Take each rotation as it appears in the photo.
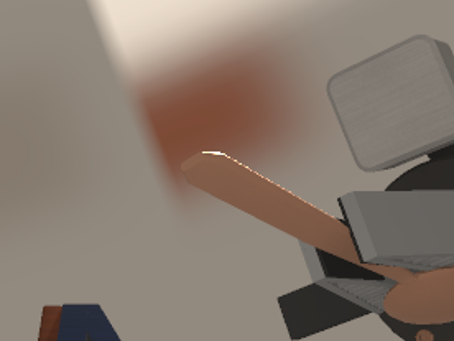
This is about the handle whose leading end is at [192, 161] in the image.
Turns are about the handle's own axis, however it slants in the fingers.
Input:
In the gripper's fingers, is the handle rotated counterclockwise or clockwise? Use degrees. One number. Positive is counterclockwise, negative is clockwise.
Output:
4
